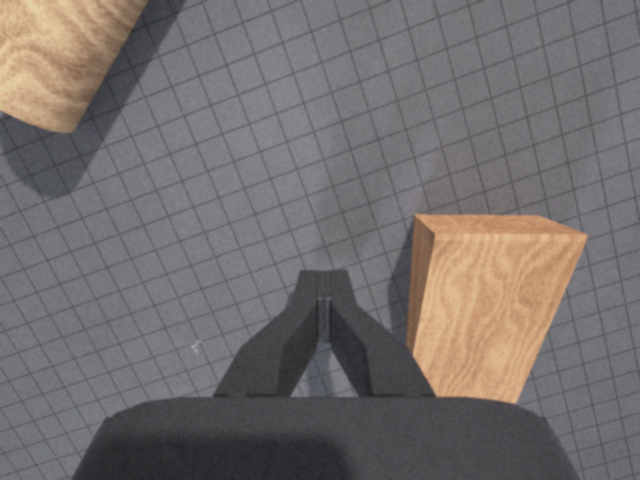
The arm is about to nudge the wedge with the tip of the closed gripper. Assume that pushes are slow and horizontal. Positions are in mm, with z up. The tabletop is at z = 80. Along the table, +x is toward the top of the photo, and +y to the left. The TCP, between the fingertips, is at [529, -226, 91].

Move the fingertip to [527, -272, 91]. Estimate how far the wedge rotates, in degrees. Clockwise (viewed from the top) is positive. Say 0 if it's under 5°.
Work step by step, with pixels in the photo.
The push goes from [323, 291] to [460, 297].
In the photo, it goes mostly right.
The center of mass is at [478, 296].
The push's line passes through the center of mass.
Pushing right, through the center of mass, slides it with almost no turn.
Answer: 0
